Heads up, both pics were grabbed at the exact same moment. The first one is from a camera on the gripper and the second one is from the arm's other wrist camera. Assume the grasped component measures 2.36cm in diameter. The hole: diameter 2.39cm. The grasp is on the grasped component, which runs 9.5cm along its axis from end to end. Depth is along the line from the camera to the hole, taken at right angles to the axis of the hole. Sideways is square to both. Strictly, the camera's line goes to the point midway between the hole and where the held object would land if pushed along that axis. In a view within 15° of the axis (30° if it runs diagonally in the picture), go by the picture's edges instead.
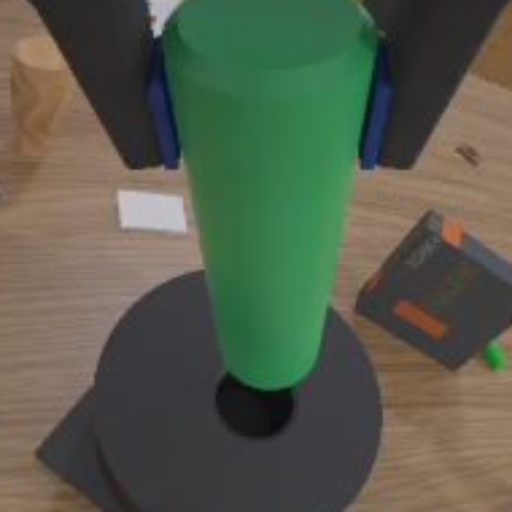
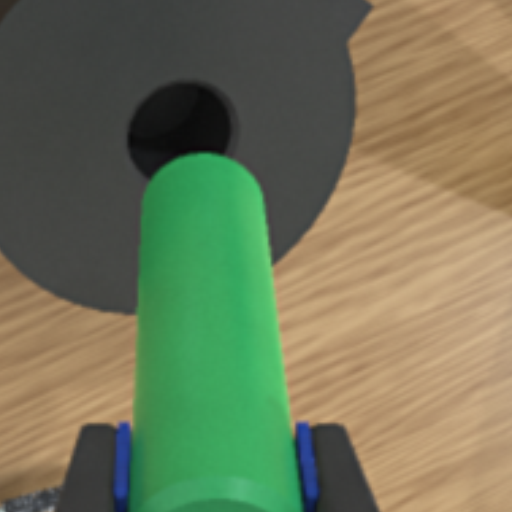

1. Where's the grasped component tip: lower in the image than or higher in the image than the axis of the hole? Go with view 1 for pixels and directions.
higher
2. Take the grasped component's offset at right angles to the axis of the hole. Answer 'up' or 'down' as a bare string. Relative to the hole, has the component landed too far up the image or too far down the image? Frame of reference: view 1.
up
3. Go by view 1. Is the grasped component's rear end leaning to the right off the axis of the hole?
no
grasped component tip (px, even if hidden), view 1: (269, 346)
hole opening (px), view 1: (256, 398)
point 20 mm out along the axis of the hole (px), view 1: (274, 375)
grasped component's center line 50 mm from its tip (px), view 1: (269, 233)
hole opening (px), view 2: (181, 138)
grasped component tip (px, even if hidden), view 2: (202, 205)
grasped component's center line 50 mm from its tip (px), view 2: (208, 353)
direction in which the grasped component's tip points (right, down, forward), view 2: [0.00, -0.65, 0.76]
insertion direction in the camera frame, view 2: [-0.26, -0.63, 0.74]
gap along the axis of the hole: 34.6 mm
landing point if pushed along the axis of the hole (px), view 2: (158, 132)
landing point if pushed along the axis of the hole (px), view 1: (239, 390)
